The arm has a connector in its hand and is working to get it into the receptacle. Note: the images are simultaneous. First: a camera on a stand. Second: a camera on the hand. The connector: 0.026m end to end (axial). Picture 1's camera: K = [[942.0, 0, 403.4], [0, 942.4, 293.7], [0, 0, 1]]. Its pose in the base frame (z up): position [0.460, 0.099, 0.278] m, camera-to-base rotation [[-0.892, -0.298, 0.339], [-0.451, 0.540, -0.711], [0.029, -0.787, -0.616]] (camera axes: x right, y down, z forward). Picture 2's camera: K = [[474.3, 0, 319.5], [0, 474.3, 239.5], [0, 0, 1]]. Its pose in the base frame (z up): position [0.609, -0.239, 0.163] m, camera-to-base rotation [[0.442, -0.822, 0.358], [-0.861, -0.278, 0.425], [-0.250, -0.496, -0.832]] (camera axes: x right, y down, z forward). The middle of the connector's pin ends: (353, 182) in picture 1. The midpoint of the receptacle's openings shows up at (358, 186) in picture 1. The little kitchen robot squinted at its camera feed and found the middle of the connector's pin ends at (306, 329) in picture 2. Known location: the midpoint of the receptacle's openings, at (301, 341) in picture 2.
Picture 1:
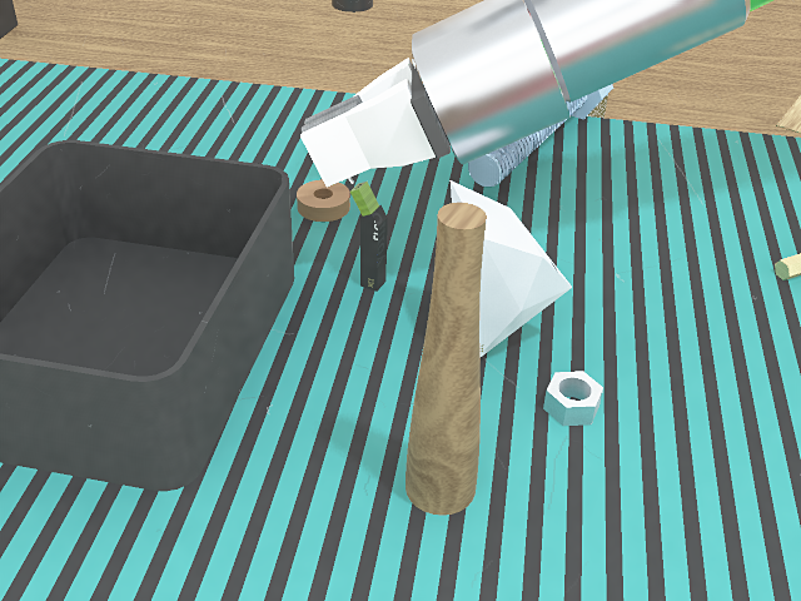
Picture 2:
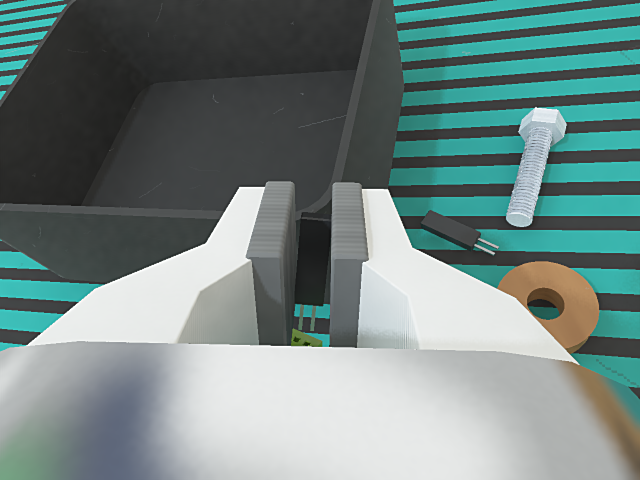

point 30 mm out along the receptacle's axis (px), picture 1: (326, 122)
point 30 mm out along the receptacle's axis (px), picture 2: (298, 219)
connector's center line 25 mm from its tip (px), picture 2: (316, 219)
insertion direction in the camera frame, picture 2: [0.00, 0.84, 0.54]
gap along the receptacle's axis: 2.0 mm
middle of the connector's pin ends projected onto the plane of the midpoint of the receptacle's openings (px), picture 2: (306, 336)
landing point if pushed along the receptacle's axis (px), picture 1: (355, 187)

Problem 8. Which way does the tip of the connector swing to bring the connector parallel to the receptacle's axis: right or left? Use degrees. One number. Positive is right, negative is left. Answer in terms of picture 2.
5

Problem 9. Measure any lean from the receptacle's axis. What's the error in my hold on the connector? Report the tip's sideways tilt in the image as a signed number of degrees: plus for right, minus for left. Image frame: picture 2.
-5°

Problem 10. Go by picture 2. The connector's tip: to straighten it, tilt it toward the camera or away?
Away, by 10°.

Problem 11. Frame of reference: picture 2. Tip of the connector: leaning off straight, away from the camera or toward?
Toward

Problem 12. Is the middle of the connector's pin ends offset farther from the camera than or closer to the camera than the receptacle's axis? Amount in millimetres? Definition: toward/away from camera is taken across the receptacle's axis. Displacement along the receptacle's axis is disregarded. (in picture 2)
farther, 1.5 mm

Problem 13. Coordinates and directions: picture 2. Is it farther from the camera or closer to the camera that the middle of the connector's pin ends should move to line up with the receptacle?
closer

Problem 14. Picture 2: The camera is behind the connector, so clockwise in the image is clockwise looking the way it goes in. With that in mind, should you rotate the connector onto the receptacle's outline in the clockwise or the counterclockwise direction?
Rotate it in the clockwise direction.

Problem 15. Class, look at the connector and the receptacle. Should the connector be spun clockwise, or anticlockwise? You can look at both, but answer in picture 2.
clockwise
